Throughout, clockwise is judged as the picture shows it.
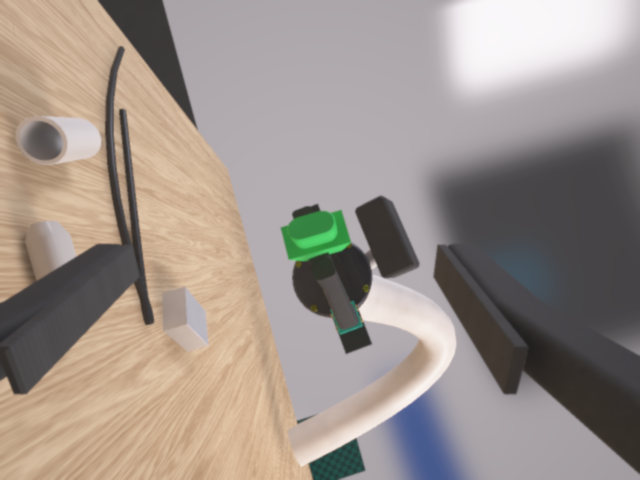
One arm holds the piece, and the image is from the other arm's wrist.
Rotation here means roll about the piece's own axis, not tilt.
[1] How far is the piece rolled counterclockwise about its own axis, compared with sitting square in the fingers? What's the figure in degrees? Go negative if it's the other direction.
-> -5
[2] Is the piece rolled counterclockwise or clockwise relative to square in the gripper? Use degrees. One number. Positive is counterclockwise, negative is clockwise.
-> -5
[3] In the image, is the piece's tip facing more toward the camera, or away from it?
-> Toward
